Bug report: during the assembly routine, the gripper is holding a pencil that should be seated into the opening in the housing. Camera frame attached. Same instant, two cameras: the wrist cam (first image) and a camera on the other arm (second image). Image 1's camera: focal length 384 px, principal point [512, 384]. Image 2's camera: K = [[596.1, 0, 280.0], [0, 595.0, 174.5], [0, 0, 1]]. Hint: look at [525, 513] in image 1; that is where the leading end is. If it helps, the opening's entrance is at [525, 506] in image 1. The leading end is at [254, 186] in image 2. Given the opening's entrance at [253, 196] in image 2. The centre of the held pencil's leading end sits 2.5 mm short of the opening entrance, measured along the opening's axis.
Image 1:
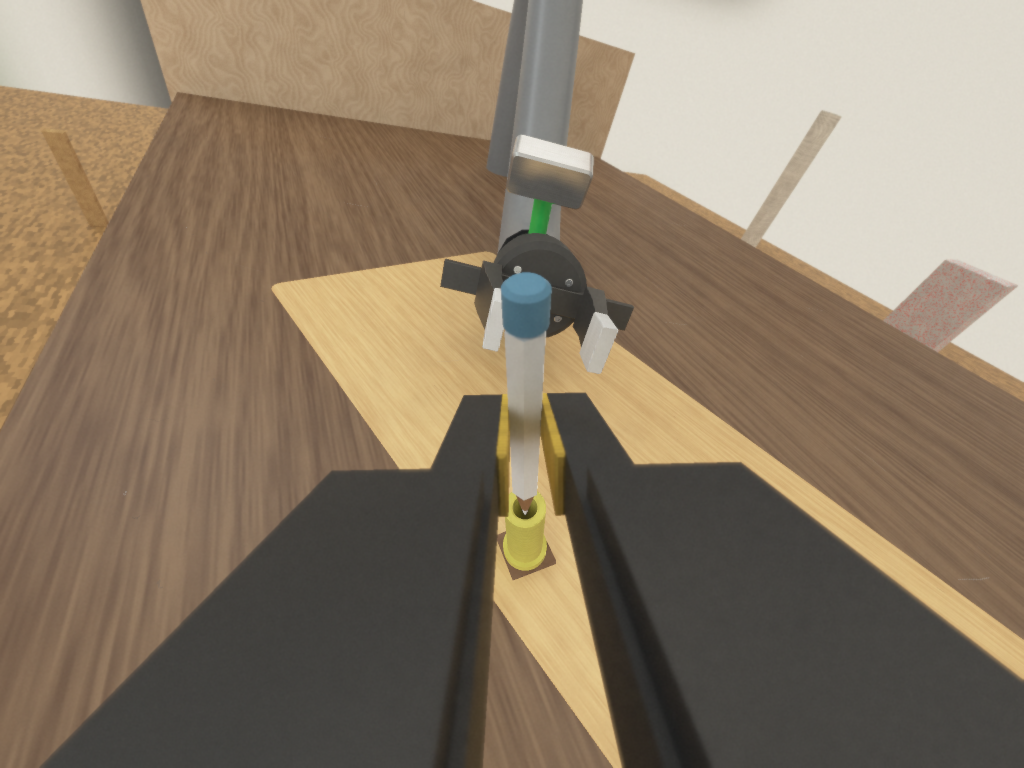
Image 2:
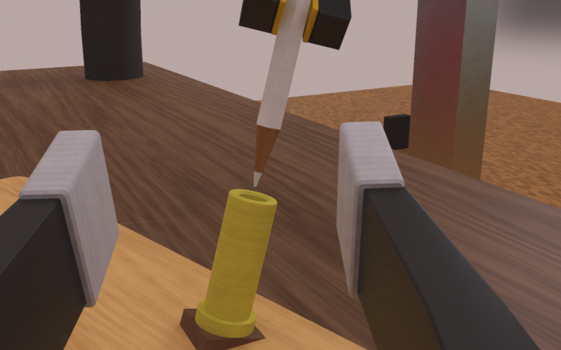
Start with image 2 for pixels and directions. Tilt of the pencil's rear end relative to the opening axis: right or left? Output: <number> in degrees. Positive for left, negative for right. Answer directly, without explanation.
0
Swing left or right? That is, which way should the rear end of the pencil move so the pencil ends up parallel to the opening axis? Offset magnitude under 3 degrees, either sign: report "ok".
ok
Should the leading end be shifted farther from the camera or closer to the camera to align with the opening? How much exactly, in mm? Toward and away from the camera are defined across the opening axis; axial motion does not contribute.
Closer, 3.8 mm
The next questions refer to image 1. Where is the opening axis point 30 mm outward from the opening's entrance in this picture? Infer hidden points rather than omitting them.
[525, 466]
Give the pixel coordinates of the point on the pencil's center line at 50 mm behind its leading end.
[525, 437]
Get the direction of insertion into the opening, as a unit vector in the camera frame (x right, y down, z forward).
[0.02, 0.67, 0.75]
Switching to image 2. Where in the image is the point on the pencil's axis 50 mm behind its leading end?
[289, 36]
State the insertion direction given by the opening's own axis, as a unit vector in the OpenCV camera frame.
[-0.23, 0.96, 0.18]
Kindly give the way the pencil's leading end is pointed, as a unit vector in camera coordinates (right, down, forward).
[-0.23, 0.96, 0.18]
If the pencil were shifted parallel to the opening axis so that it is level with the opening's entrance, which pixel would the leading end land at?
[253, 193]
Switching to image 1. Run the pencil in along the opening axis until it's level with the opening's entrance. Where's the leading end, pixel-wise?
[525, 515]
